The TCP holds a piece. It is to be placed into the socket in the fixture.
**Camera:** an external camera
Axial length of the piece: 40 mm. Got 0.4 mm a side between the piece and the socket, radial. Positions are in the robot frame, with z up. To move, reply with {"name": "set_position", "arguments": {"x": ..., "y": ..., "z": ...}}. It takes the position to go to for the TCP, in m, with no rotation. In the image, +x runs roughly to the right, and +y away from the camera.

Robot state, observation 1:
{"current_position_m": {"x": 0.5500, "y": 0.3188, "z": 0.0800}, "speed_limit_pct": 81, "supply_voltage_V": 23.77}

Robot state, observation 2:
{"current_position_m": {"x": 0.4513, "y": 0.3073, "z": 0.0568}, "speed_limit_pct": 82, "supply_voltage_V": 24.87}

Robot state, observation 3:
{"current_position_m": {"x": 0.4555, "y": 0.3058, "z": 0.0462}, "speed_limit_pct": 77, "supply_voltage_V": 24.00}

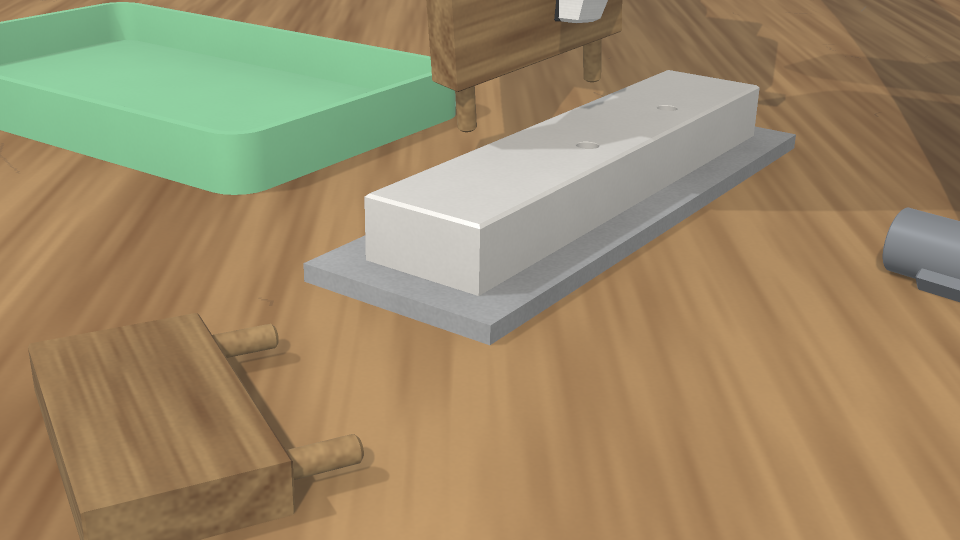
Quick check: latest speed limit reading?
77%
